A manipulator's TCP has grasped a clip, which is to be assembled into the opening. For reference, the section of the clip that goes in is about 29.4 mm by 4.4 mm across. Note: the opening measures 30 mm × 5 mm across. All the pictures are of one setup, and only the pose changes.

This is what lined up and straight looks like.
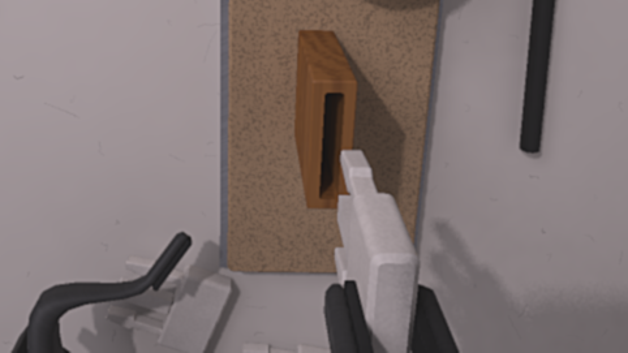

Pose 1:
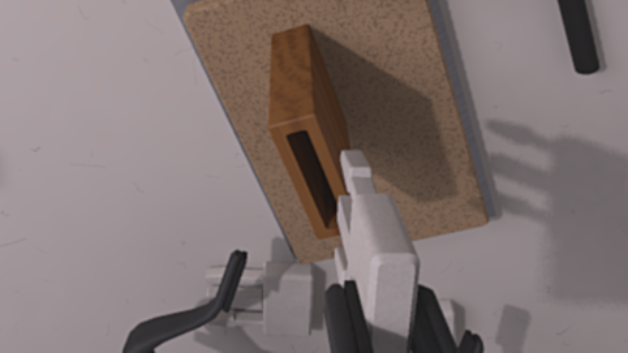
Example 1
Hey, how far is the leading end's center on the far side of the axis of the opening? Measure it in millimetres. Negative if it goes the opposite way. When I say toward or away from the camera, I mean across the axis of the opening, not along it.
-0.9
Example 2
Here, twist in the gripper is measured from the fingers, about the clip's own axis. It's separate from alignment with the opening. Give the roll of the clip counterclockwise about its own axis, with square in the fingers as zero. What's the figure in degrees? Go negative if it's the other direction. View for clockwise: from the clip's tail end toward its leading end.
0
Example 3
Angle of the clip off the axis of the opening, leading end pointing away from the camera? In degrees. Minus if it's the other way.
11
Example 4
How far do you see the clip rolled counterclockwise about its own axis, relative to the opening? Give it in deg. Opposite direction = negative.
-21
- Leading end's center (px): [348, 206]

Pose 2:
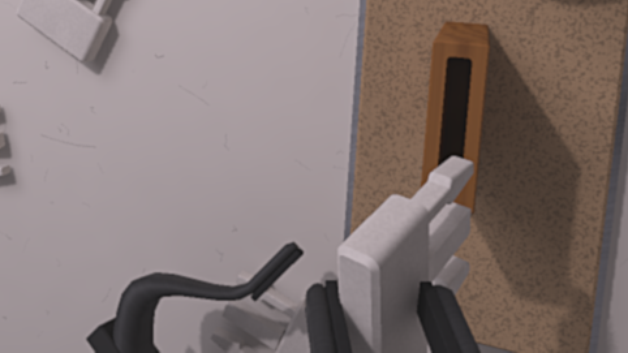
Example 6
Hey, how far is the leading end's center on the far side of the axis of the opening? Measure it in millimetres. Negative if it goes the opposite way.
16.0
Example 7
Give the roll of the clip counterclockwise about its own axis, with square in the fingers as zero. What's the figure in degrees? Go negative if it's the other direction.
7
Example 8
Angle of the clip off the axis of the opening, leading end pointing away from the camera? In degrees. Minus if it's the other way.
-16
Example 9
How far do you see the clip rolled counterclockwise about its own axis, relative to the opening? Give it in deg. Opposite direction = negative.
0
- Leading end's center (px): [460, 216]

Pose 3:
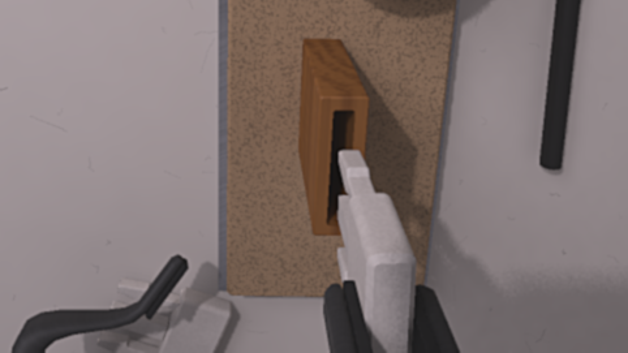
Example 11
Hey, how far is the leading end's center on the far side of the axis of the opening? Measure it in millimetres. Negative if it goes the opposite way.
1.9
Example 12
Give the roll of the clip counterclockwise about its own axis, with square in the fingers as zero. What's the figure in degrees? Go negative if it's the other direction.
3
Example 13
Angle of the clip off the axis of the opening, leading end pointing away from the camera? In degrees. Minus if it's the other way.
0
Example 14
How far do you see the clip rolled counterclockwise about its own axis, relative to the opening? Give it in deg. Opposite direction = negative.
3
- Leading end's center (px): [348, 206]

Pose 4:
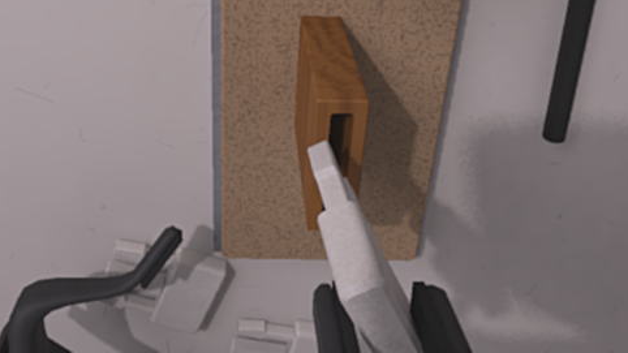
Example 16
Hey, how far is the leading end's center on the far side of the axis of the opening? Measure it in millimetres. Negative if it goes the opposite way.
-0.1
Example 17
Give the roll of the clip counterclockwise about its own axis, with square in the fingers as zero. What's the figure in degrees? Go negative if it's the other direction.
27
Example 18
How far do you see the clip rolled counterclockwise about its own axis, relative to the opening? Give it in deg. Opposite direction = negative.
27
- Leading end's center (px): [340, 189]
